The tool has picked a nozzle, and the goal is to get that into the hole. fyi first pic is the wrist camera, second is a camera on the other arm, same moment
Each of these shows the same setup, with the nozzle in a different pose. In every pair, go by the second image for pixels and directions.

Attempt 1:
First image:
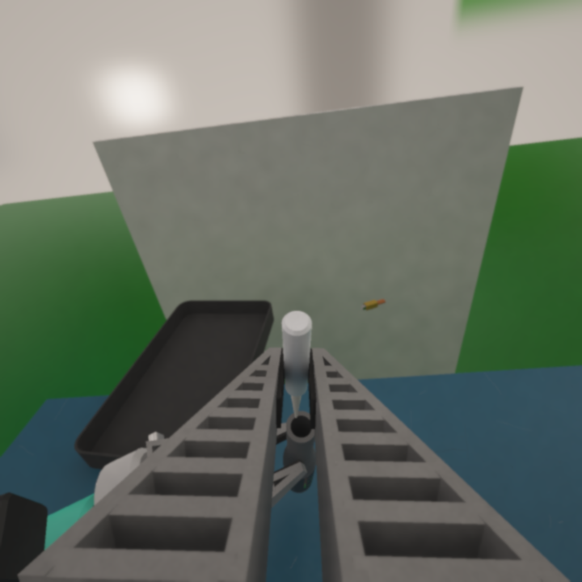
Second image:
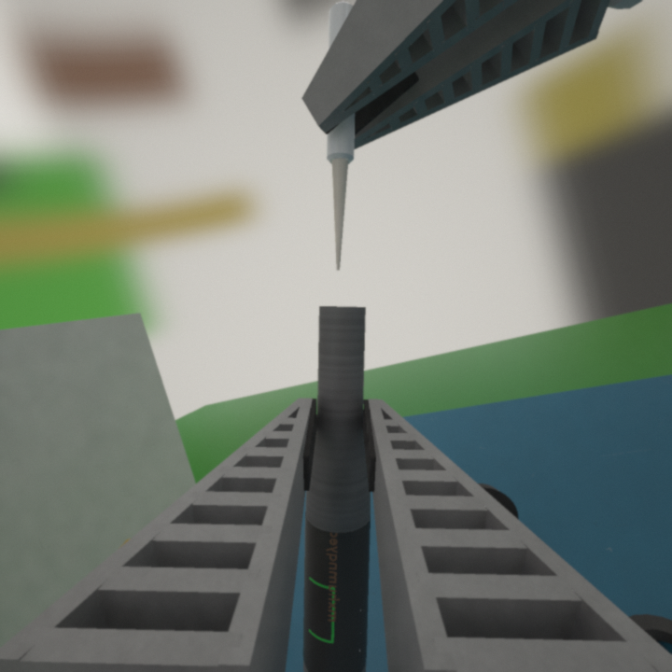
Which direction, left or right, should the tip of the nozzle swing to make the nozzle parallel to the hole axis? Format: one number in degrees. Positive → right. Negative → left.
0
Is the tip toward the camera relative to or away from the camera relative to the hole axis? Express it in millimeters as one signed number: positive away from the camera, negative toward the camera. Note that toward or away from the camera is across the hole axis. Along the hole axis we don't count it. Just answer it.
-2.2
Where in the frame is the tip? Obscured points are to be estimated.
(338, 270)
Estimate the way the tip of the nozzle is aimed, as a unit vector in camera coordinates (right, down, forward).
[-0.02, 1.00, 0.07]

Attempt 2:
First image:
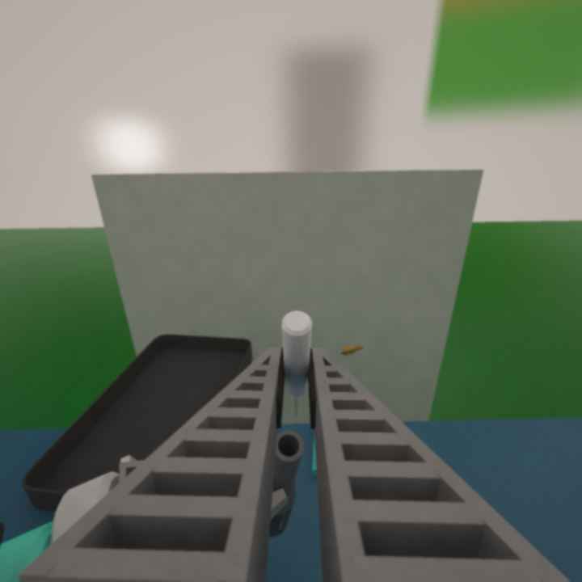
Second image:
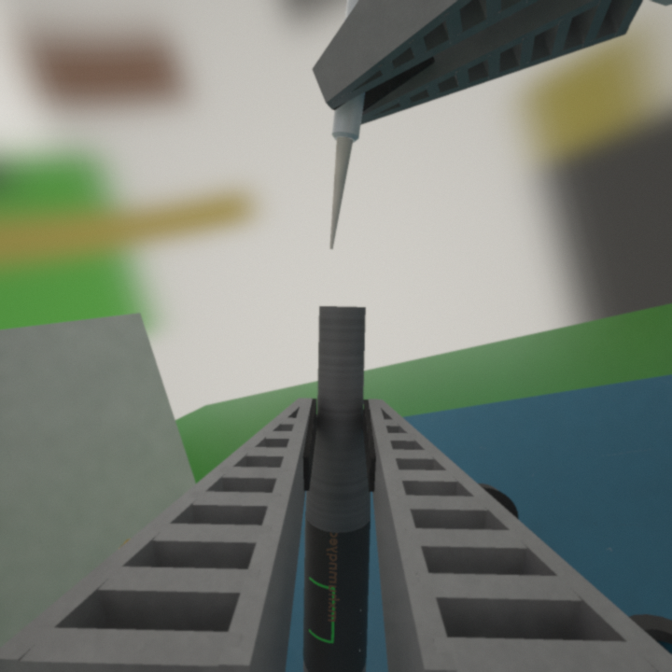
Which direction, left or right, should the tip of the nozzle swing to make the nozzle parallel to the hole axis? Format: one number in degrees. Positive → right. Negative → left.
6
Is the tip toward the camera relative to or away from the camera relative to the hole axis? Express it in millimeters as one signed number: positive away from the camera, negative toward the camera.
3.4
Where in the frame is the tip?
(331, 249)
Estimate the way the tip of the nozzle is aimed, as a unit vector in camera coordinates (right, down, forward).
[-0.13, 0.97, 0.23]

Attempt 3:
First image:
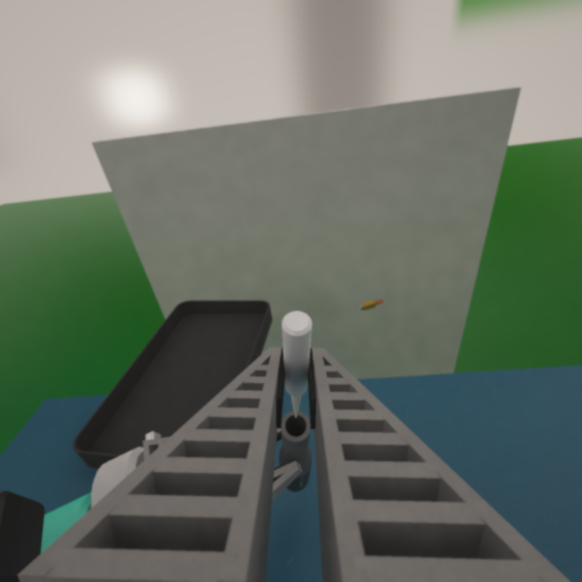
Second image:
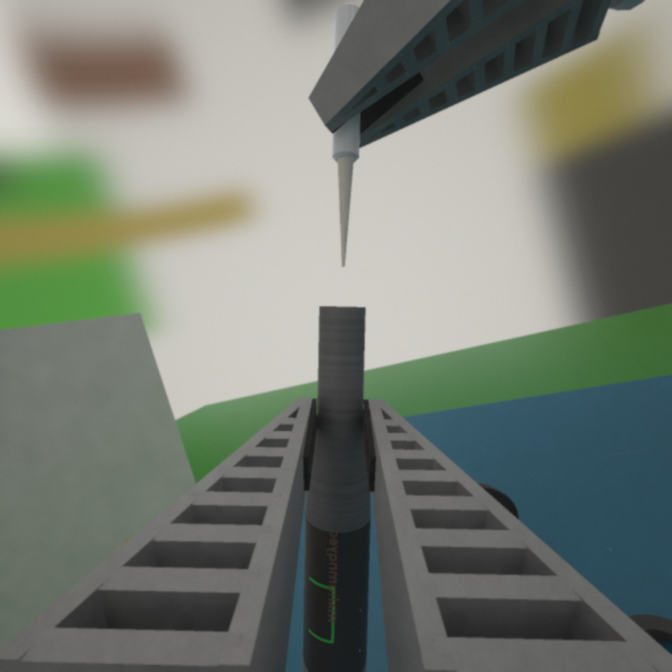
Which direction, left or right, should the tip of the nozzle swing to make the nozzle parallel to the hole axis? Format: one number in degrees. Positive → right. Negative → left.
0
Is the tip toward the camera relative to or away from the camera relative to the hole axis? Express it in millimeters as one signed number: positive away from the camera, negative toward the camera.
0.0
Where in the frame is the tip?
(343, 266)
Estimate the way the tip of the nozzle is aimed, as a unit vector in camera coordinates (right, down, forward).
[-0.02, 1.00, 0.07]

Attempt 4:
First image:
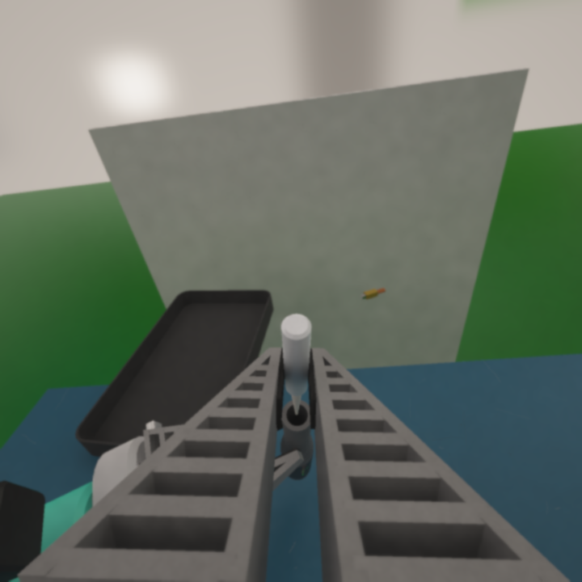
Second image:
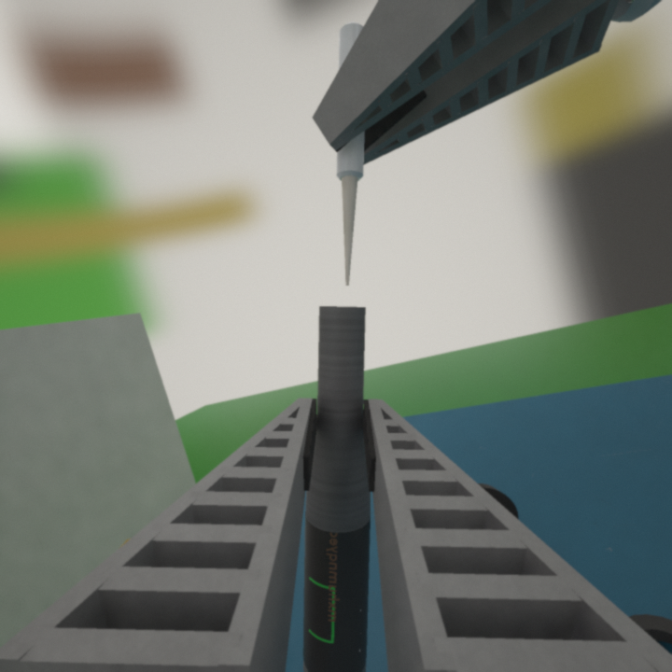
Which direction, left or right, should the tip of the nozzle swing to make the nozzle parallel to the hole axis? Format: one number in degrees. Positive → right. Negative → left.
0
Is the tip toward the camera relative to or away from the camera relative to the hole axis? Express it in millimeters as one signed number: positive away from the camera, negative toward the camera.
-0.8
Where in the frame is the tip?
(347, 285)
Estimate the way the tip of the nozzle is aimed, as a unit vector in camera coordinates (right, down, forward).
[-0.02, 1.00, 0.07]

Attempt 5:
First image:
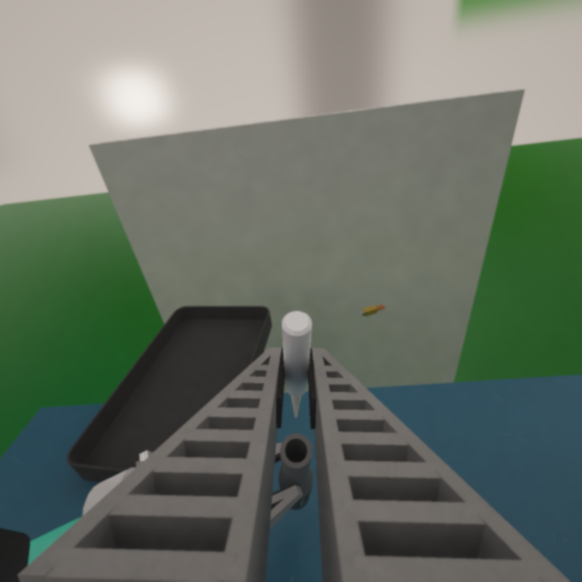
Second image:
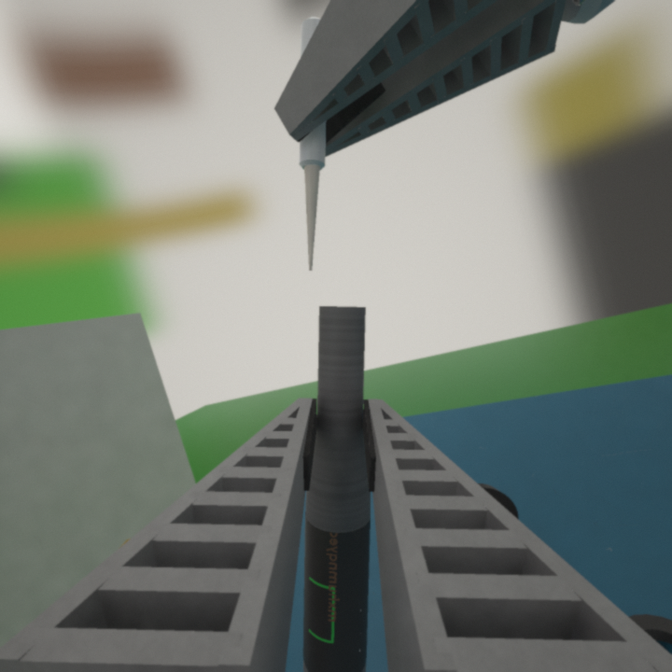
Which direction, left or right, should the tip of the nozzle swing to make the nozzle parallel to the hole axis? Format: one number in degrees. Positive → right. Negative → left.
0
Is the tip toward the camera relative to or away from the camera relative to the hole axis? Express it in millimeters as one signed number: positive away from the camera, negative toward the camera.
4.6
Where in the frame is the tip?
(310, 270)
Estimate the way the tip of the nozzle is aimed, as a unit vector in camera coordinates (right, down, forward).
[-0.02, 1.00, 0.07]
